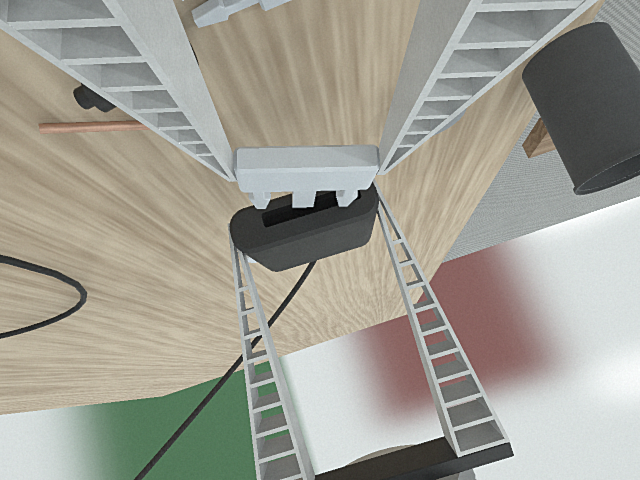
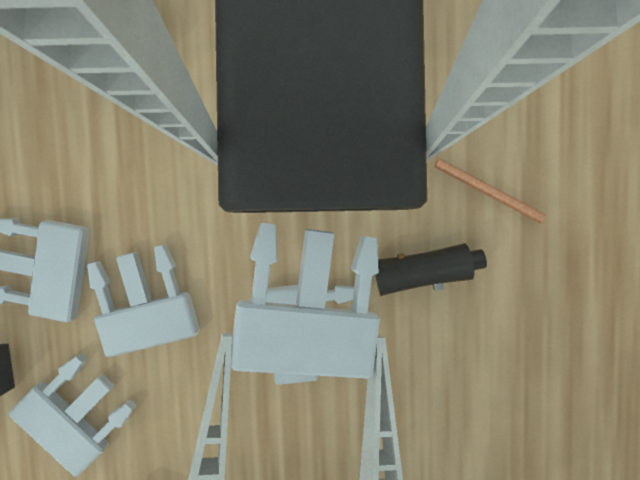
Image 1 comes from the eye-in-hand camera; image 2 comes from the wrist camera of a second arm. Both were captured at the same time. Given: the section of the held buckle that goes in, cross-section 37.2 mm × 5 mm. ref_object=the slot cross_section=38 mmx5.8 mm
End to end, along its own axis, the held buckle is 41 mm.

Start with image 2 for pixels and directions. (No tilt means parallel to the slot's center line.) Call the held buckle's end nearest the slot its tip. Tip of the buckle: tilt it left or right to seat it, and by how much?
Left by 8°

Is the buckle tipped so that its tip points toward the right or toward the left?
Its tip points toward the right.

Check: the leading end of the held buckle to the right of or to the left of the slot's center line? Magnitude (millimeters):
3 mm right

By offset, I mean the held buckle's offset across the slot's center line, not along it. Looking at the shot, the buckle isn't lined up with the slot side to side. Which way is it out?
Right

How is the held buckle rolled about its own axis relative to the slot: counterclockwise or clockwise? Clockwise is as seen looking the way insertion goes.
Clockwise

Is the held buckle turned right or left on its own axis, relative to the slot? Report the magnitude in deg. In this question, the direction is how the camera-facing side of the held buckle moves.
14 deg right

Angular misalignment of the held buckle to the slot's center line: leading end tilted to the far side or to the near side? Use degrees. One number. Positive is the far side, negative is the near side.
-1

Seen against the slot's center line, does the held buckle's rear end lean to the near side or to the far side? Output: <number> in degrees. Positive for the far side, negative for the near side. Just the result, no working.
1
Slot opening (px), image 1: (311, 205)
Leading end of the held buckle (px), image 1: (302, 201)
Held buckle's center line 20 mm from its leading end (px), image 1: (304, 182)
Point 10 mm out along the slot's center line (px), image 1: (308, 199)
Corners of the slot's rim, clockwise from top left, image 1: (260, 213), (357, 183), (362, 198), (264, 228)
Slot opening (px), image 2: (310, 210)
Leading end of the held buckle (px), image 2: (319, 230)
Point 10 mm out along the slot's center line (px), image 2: (311, 245)
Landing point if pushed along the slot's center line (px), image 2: (319, 210)
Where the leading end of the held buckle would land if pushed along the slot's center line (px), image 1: (303, 204)
